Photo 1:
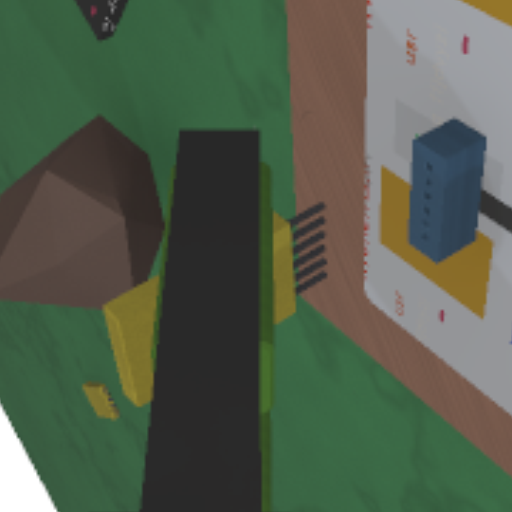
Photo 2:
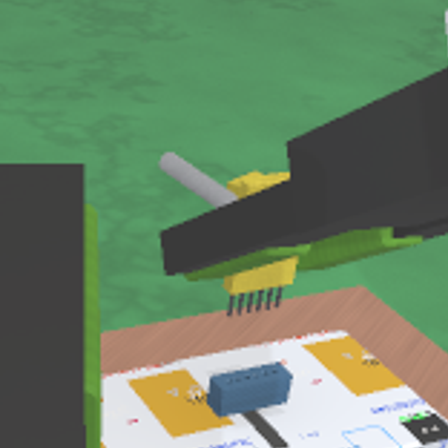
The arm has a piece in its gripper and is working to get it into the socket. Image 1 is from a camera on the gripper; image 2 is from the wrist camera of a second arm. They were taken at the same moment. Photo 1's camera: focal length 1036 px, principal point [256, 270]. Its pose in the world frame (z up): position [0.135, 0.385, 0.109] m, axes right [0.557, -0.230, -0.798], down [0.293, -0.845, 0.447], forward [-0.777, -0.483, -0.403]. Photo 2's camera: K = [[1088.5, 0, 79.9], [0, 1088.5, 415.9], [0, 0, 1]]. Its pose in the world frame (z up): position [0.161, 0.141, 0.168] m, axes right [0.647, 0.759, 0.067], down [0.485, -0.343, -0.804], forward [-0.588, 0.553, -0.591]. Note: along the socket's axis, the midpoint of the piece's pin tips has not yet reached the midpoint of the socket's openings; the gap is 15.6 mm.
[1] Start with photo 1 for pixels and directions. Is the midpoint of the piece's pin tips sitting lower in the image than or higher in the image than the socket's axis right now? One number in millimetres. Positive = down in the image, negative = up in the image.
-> -3

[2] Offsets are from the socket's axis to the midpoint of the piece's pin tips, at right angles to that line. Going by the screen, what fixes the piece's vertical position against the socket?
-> Bring it lower

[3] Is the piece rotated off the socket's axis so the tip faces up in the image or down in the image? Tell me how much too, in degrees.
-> 1° up

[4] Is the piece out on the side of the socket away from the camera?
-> Yes

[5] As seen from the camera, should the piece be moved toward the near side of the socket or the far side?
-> near

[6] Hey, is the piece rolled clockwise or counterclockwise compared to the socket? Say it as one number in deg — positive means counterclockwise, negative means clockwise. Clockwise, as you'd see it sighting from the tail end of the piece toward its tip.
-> 0
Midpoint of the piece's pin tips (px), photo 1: [324, 240]
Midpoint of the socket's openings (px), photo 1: [426, 203]
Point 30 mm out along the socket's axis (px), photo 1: [256, 300]
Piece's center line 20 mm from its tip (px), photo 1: [206, 309]
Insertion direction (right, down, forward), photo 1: [0.80, -0.45, 0.40]
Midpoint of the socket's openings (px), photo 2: [251, 376]
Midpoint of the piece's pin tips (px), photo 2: [253, 311]
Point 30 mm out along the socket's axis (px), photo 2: [273, 263]
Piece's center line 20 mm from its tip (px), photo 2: [267, 233]
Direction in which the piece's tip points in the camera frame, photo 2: [-0.06, 0.80, 0.60]
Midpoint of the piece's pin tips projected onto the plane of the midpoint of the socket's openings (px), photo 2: [242, 368]
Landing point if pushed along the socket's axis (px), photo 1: [408, 193]
